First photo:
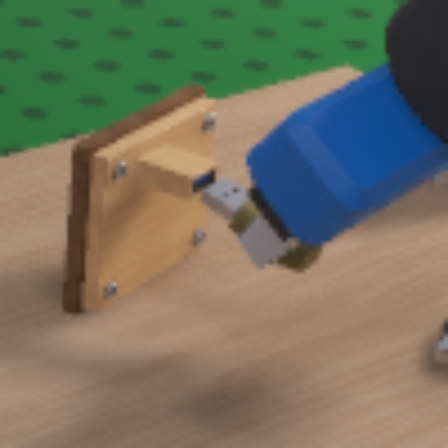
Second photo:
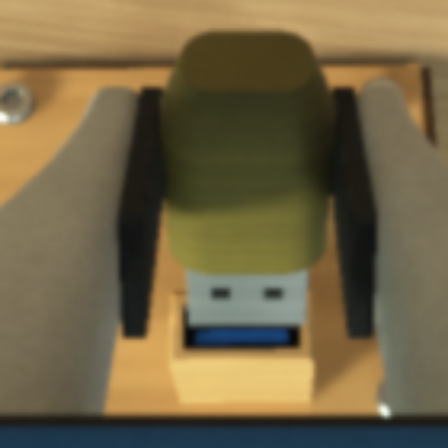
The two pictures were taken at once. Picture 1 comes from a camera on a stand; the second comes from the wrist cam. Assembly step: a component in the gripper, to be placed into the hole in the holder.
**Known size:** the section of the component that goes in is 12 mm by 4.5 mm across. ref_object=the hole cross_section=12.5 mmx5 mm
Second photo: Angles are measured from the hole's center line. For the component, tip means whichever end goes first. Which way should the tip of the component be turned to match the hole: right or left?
Right
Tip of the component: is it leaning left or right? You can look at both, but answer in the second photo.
Left.
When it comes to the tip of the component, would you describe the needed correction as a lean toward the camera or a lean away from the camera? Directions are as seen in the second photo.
Away
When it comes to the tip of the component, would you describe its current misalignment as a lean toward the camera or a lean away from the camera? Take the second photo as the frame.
Toward
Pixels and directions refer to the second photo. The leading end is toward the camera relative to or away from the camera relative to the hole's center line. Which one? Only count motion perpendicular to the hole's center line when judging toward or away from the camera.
away
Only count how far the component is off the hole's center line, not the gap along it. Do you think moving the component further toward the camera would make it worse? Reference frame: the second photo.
No
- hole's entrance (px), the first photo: (204, 181)
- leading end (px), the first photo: (212, 188)
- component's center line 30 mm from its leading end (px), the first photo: (294, 247)
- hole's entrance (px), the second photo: (241, 325)
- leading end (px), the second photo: (247, 307)
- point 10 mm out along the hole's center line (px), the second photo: (238, 298)
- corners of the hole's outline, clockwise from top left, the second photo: (182, 302), (300, 301), (301, 349), (181, 350)
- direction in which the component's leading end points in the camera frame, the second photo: [0.00, 0.76, 0.65]
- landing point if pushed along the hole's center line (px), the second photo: (248, 316)
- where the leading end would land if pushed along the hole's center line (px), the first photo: (202, 185)
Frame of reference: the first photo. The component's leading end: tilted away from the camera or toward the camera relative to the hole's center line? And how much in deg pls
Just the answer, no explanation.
toward, 7°
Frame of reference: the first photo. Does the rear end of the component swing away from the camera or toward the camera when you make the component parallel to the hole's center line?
toward
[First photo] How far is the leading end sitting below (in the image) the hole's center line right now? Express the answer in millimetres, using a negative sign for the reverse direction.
1
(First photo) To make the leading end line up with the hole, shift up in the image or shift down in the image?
up
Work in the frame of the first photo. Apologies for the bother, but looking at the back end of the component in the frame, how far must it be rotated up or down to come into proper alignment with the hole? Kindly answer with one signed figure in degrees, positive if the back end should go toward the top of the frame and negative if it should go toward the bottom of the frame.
+17°
